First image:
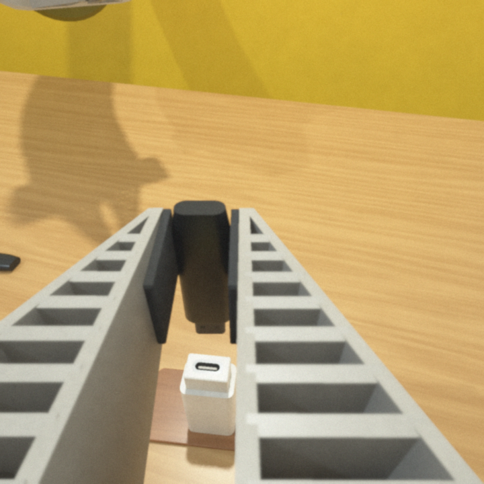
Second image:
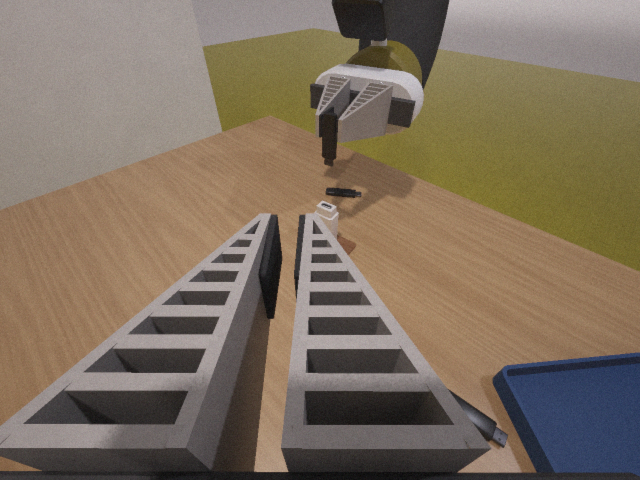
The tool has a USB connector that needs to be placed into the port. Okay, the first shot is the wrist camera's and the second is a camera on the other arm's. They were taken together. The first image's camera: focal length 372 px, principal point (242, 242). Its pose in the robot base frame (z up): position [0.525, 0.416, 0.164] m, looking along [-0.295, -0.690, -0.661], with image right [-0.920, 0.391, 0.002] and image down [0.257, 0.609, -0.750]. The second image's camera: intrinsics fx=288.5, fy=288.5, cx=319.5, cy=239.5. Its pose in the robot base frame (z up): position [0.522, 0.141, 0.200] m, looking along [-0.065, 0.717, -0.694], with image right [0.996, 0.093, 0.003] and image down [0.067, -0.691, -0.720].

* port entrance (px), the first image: (207, 366)
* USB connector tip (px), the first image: (210, 330)
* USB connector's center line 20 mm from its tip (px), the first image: (206, 281)
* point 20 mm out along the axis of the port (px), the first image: (203, 333)
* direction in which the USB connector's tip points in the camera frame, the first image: [0.00, 0.75, 0.66]
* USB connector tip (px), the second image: (328, 165)
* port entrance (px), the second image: (326, 205)
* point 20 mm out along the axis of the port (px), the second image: (327, 186)
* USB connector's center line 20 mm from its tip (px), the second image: (329, 142)
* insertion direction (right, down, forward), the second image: [0.00, 0.72, 0.69]
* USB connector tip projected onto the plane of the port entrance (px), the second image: (327, 199)
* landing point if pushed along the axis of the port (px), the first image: (216, 391)
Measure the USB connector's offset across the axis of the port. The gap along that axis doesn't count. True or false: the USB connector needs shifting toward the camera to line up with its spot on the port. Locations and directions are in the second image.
True
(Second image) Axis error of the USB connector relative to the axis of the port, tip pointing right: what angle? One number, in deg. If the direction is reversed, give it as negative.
0.0
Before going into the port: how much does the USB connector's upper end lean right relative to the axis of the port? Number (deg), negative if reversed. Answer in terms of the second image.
0.0
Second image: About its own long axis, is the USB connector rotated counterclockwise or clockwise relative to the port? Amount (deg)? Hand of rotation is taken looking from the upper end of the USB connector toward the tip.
counterclockwise, 5.9 degrees
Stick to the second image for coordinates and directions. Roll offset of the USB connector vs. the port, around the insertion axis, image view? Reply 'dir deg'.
ccw 5.9
